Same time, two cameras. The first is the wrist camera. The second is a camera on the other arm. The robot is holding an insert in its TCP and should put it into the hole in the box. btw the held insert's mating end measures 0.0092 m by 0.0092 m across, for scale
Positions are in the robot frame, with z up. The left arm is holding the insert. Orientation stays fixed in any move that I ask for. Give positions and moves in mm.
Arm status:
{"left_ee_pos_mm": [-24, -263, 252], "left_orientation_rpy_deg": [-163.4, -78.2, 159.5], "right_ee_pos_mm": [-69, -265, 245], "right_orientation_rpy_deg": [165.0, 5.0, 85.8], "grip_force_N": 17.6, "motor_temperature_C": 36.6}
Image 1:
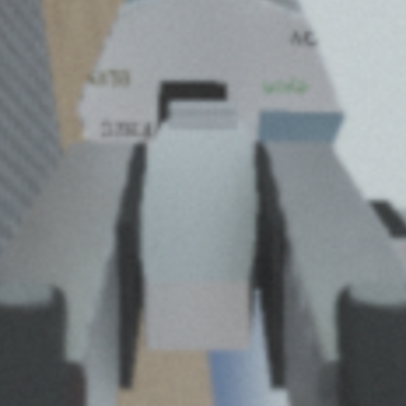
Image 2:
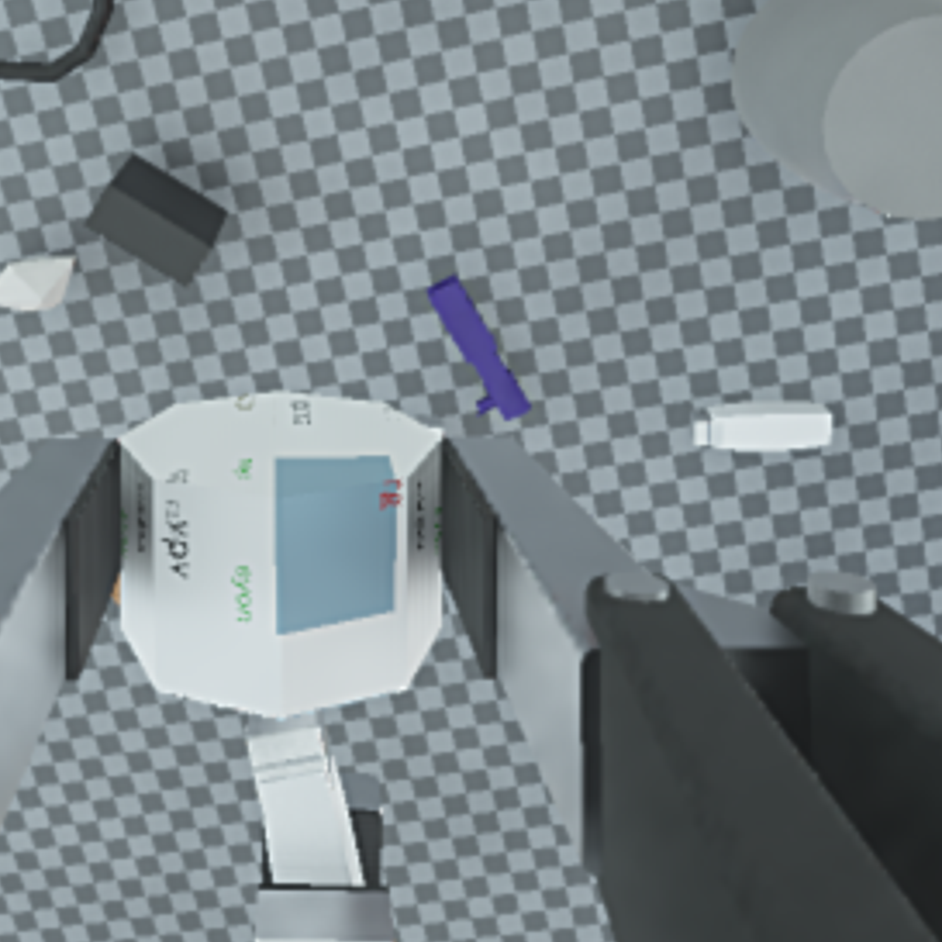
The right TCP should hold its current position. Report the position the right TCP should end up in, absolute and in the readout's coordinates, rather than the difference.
[-69, -265, 245]
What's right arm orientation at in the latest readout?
[165.0, 5.0, 85.8]
